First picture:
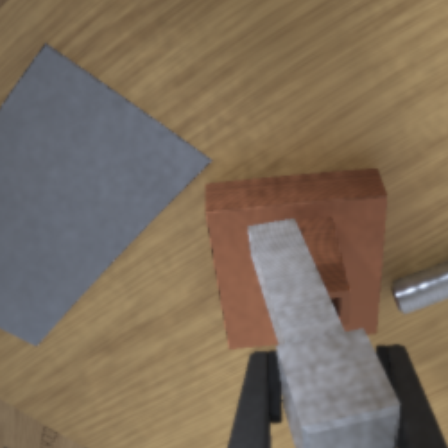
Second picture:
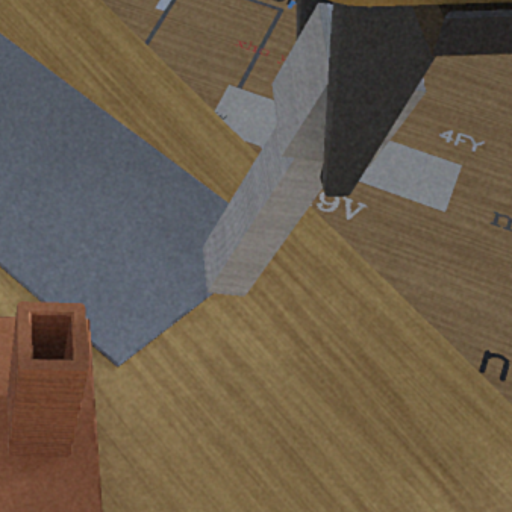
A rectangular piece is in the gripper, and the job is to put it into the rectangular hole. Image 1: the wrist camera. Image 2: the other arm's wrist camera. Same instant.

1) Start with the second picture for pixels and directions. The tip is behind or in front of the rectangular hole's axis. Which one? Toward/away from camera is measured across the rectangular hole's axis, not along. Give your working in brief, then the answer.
The second picture: tip at (222, 272), rectangular hole at (52, 335)
The first picture: tip at (272, 235), rectangular hole at (320, 311)
Let g be the gap along the axis, d the offset away from the second picture's camera, and s the offset to the right in the second picture
s ≈ 33.8 mm
In the second picture it looks 20.0 mm out along the axis: 0.61 g + 0.79 d - 0.08 s = 20.0
In the first picture it looks -21.8 mm out along the axis: 0.73 g - 0.25 d - 0.63 s = -21.8
Solving: g = 7.2 mm, d = 23.2 mm
So: Behind
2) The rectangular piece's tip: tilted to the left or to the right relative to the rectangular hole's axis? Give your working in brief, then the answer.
Tip at (222, 272)
50 mm back along its center line: (316, 130)
If it were straight, that would be at (279, 103)
The difference has a component of 41.2 px to the right
At about 5.35 px/mm, that's 41.2 / 5.35 = 7.7 mm
Its tail end leans asin(7.7 / 50) = 9° that way, so its tip points to the left
So: Left
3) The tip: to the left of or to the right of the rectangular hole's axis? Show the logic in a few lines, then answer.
Tip at (222, 272), rectangular hole at (52, 335)
Gap along the axis ≈ 7.5 mm
Pushed straight in, it lands at (215, 293)
Its miss has a component of 148.1 px to the right
Scale that way ≈ 4.39 px/mm
Offset = 148.1 / 4.39 = 33.7 mm
So: Right
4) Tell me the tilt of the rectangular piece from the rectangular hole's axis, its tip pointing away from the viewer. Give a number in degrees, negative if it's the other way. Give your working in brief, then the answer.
Tip at (222, 272)
50 mm back along its center line: (316, 130)
If it were straight, that would be at (279, 103)
The difference has a component of 15.3 px toward the viewer
At about 3.54 px/mm, that's 15.3 / 3.54 = 4.3 mm
Its tail end leans asin(4.3 / 50) = 5° that way, so its tip points away from the viewer
So: 5
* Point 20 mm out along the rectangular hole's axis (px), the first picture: (329, 359)
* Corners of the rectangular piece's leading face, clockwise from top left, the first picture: (249, 226), (291, 219), (293, 244), (252, 251)
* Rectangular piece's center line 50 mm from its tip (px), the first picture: (319, 363)
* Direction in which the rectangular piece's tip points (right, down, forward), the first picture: [-0.25, -0.61, 0.76]
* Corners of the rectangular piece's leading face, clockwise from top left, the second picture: (204, 250), (236, 253), (241, 295), (208, 291)
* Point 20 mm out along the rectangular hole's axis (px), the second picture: (61, 278)
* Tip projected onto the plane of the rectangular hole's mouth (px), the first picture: (269, 218)
